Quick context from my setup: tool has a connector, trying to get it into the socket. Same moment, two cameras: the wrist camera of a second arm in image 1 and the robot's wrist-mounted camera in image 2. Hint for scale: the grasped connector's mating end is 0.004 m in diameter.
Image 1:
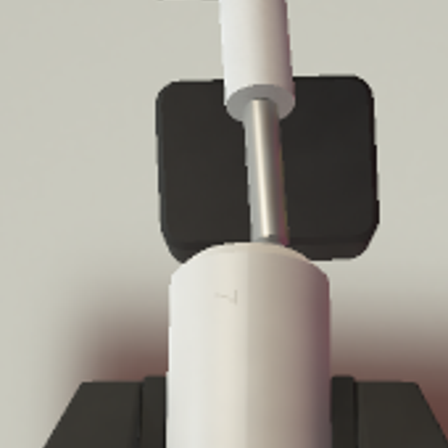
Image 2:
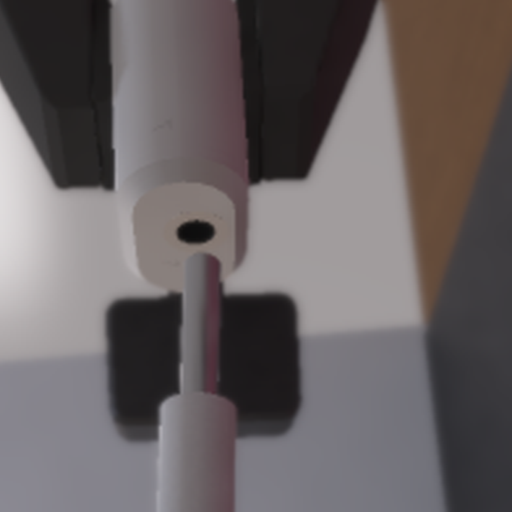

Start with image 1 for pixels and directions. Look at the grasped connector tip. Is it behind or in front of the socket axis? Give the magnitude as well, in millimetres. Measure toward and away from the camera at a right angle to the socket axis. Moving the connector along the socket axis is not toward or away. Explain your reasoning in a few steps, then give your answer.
Tip at (271,248), socket at (264,294)
Gap along the axis ≈ 8.2 mm
Pushed straight in, it lands at (270,319)
Its miss has a component of 24.6 px away from the viewer
Scale that way ≈ 3.64 px/mm
Offset = 24.6 / 3.64 = 6.8 mm
Final answer: behind, 6.8 mm
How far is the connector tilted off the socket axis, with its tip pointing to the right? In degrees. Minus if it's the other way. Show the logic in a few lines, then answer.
Tip at (271,248)
30 mm back along its center line: (253,14)
If it were straight, that would be at (272,10)
The difference has a component of 18.3 px to the left
At about 8.62 px/mm, that's 18.3 / 8.62 = 2.1 mm
Its tail end leans asin(2.1 / 30) = 4° that way, so its tip points to the right
Final answer: 4
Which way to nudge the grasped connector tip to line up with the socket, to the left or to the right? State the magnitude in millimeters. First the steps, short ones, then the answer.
Tip at (271,248), socket at (264,294)
Gap along the axis ≈ 8.2 mm
Pushed straight in, it lands at (270,319)
Its miss has a component of 6.2 px to the right
Scale that way ≈ 9.61 px/mm
Offset = 6.2 / 9.61 = 0.6 mm
Final answer: left, 0.6 mm
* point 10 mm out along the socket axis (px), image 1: (265,204)
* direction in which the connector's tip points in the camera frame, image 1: [0.07, 0.96, -0.28]
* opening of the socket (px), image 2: (195,232)
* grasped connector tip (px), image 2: (203,260)
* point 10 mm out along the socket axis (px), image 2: (199,309)
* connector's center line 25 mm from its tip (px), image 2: (196,473)
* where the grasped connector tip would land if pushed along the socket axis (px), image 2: (199,193)
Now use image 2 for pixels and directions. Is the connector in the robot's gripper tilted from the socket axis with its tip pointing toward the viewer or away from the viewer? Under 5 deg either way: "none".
none
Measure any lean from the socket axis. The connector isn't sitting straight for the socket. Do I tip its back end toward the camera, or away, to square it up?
Away
